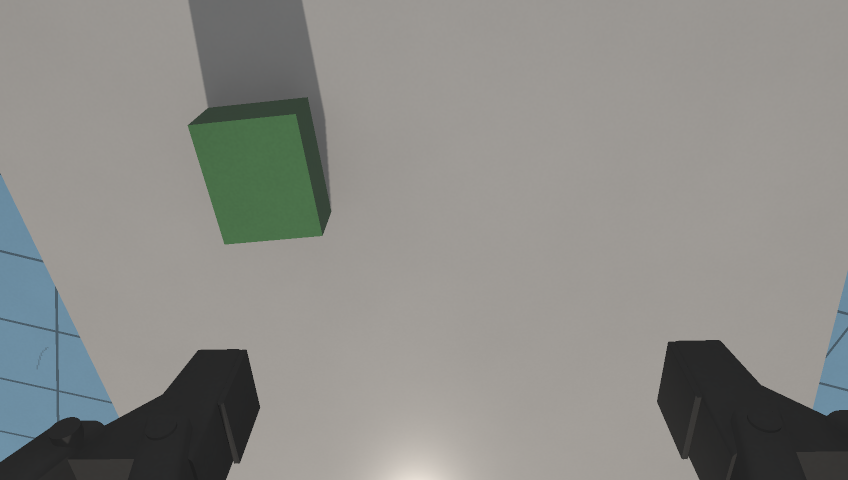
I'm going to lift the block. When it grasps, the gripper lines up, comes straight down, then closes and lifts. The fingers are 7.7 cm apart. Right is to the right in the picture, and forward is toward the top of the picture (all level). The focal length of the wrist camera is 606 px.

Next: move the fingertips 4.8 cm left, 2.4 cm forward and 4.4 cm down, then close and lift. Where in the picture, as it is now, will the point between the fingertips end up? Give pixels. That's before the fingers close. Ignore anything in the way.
[250, 168]

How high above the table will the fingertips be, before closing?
1.0 cm

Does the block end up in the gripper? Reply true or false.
true
